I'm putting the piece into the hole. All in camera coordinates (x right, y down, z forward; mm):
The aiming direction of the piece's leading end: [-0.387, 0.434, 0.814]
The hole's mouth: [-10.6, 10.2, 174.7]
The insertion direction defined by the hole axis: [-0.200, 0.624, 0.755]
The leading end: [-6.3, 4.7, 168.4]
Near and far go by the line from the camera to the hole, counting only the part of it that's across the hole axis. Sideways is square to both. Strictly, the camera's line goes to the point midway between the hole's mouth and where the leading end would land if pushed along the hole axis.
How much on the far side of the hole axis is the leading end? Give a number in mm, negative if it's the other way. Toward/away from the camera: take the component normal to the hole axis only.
+0.7

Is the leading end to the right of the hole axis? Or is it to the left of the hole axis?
Right

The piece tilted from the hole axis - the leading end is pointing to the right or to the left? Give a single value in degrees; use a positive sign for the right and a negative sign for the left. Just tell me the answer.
-13

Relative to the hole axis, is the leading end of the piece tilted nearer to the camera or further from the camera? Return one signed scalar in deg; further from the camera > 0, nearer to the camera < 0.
+9
